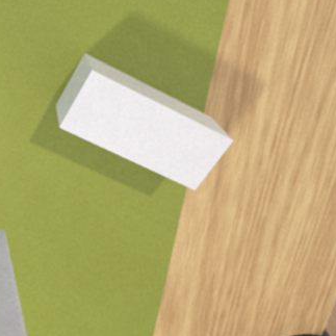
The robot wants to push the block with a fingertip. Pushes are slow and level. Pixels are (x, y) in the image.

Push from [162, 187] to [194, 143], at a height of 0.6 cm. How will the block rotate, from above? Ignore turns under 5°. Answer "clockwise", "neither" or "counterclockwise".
counterclockwise
